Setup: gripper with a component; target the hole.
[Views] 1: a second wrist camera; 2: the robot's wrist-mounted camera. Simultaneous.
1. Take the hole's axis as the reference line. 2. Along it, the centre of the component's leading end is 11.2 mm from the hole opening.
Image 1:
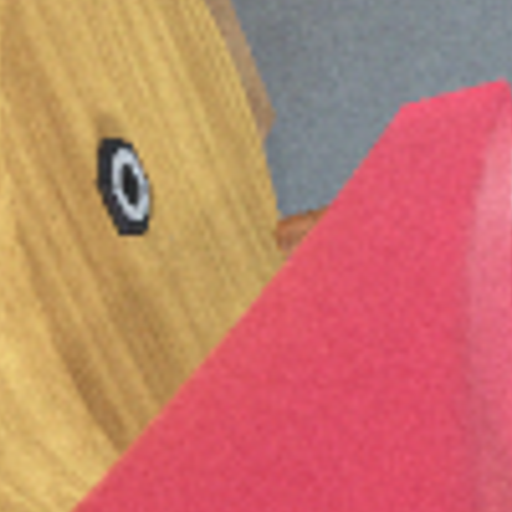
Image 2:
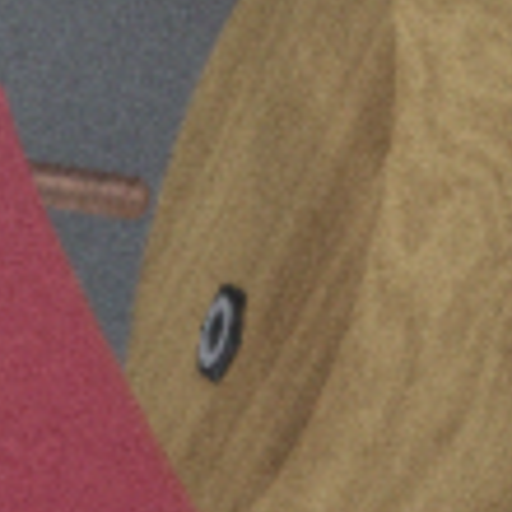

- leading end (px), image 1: (281, 239)
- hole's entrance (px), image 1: (130, 184)
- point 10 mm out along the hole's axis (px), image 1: (224, 161)
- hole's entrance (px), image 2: (215, 331)
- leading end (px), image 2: (144, 199)
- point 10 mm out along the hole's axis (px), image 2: (117, 307)
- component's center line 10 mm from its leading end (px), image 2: (38, 183)
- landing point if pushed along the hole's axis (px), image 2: (255, 228)
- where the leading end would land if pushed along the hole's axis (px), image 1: (179, 262)
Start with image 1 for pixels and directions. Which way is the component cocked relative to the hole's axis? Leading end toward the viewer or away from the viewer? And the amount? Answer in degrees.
Unclear from this view: somewhere between 13.0 deg toward and 15.0 deg away. I'd look again from closer, or from another side.
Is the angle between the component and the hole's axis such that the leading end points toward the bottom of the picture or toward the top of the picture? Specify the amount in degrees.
Unclear from this view: probably between 13.0 deg up and 15.0 deg down. I'd look again from closer, or from another side.
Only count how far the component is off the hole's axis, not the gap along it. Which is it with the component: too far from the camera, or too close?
Too far from the camera, 7 mm.
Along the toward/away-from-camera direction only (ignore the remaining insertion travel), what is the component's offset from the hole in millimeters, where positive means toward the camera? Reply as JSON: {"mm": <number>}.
{"mm": -7}
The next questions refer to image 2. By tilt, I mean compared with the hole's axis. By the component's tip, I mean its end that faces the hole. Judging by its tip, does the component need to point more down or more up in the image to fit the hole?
down
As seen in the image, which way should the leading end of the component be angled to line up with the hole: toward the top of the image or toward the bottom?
bottom
